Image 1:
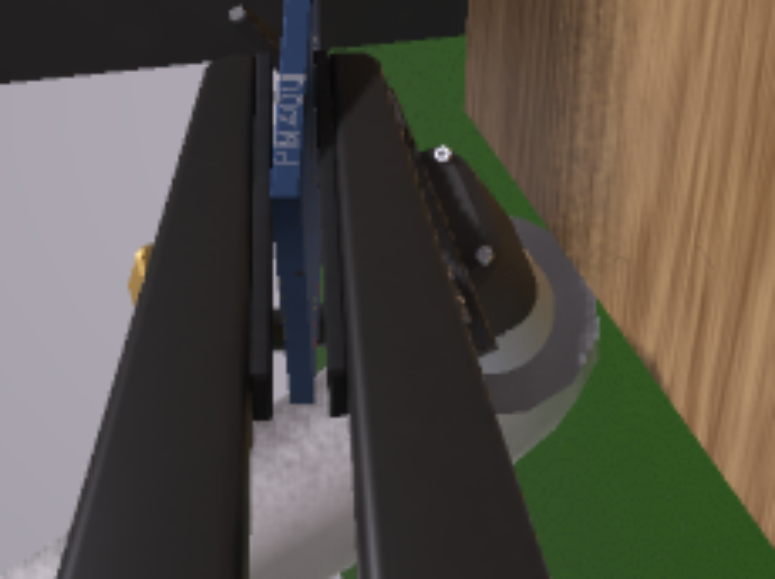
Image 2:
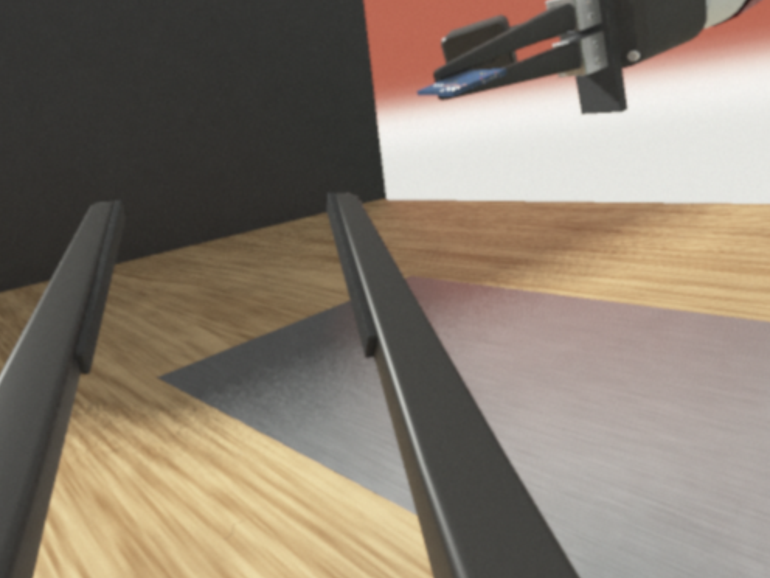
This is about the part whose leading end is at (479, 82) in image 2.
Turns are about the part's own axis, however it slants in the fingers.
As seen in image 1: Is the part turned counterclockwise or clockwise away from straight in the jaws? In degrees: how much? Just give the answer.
Clockwise, 4.2 degrees

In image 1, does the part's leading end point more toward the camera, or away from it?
Away
